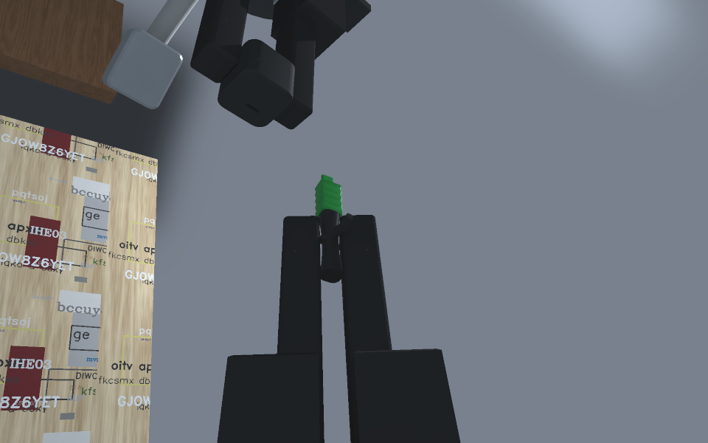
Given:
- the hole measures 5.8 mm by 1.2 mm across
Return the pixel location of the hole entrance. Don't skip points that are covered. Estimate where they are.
(252, 108)
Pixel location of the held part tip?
(327, 176)
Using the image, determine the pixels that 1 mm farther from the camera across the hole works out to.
2.2
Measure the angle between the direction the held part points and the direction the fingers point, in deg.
0 deg
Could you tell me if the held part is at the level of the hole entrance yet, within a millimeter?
no
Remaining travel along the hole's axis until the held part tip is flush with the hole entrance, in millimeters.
12.0 mm
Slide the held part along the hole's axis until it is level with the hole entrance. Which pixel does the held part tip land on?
(328, 152)
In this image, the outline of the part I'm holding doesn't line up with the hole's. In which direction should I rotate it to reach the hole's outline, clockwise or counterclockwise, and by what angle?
Clockwise, 15°.
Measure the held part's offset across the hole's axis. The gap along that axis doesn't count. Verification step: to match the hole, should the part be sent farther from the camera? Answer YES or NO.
NO
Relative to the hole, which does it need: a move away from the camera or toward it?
toward
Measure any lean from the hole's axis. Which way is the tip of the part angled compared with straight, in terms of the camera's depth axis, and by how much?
Away from the camera, 10°
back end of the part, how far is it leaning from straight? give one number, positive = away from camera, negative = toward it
-10°
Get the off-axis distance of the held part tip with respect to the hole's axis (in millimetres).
32.7 mm
